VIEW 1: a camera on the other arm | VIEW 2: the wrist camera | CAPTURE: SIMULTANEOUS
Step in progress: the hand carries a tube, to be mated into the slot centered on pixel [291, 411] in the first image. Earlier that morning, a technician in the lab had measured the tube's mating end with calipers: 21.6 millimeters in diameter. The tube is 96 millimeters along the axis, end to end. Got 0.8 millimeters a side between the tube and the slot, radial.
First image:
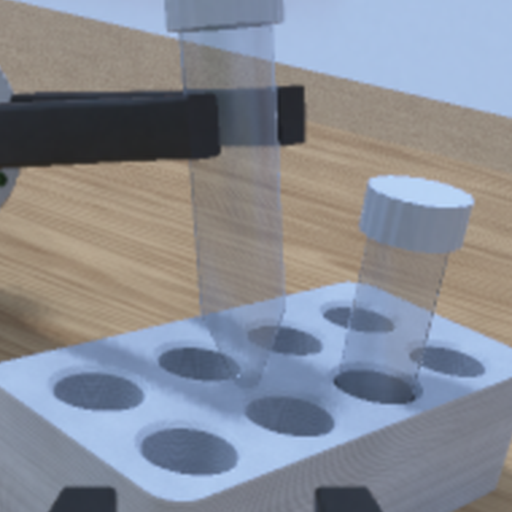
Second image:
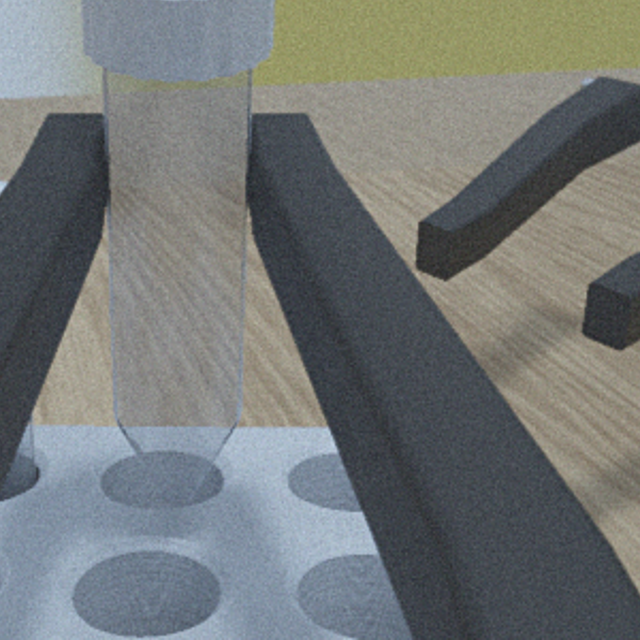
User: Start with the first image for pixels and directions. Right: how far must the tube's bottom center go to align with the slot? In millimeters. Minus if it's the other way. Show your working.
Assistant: Bottom at (247, 385), slot at (291, 411)
Gap along the axis ≈ 2.6 mm
Pushed straight in, it lands at (246, 394)
Its miss has a component of 47.0 px left
Scale that way ≈ 3.84 px/mm
Offset = 47.0 / 3.84 = 12.2 mm
=> 12.2
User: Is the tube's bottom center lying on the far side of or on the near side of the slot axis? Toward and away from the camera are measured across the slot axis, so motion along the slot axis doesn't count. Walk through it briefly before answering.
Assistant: The first image: bottom at (247, 385), slot at (291, 411)
The second image: bottom at (177, 494), slot at (162, 471)
Let g be the gap along the axis, d the offset away from the first image's camera, and s the offset to the right in the first image
s ≈ -12.2 mm
In the first image it looks 4.7 mm out along the axis: 0.9 g + 0.44 d + 0.01 s = 4.7
In the second image it looks 2.6 mm across the axis (right is positive): -0.82 d - 0.58 s = 2.6
Solving: g = 2.7 mm, d = 5.5 mm
=> Far side
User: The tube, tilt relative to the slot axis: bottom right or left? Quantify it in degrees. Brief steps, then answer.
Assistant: Bottom at (247, 385)
50 mm back along its center line: (235, 185)
If it were straight, that would be at (278, 193)
The difference has a component of 44.7 px left
At about 4.19 px/mm, that's 44.7 / 4.19 = 10.7 mm
Its top leans asin(10.7 / 50) = 12° that way, so its bottom points right
=> Right, 12°
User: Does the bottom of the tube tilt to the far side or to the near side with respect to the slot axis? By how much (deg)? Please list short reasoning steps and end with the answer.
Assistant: If it were straight, the tube would be seen about 65° from end-on
It's seen about 74° from end-on
Its top leans 74 - 65 = 9° to the far side, so its bottom points to the near side
=> Near side, 9°
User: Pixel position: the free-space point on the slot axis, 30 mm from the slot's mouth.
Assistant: (311, 301)
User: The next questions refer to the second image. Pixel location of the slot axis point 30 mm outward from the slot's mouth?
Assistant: (158, 320)
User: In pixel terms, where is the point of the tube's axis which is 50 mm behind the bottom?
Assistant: (177, 252)
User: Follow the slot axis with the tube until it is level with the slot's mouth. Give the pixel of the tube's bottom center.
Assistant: (177, 508)
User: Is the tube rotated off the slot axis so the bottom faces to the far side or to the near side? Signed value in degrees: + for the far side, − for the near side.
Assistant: 15
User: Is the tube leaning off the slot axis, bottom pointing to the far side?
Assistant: Yes
